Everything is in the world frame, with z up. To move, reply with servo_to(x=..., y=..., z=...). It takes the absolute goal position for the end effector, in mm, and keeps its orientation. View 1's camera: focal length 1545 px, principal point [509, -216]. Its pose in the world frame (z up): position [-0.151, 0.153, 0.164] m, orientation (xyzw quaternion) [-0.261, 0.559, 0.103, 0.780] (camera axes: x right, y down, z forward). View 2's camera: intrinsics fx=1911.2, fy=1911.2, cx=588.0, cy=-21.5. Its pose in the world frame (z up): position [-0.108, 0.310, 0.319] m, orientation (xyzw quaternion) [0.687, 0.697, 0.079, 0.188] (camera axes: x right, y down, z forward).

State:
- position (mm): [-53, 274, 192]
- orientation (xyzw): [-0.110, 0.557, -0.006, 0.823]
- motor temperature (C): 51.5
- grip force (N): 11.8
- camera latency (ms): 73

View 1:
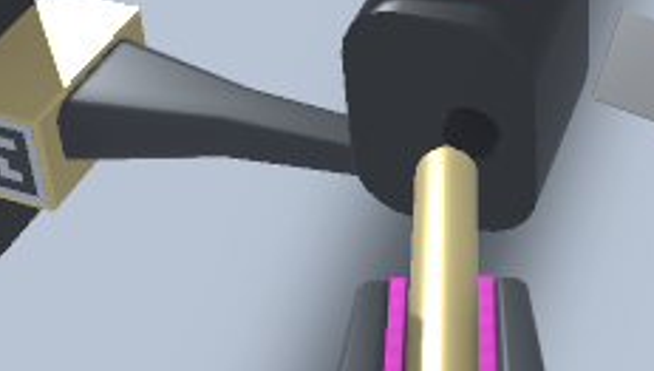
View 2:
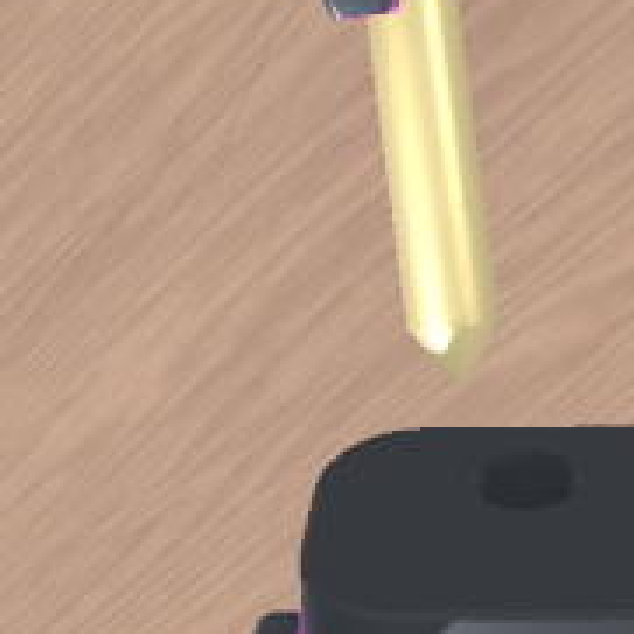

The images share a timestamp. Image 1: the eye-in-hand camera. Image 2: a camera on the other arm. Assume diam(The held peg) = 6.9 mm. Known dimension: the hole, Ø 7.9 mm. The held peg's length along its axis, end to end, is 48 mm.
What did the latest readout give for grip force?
11.8 N

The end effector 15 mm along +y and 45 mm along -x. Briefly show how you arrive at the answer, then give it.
Now at [-53, 274, 192]
Move by [-45, 15, 0]
x: -53 - 45 = -98
y: 274 + 15 = 289
z: 192 + 0 = 192
Answer: servo_to(x=-98, y=289, z=192)
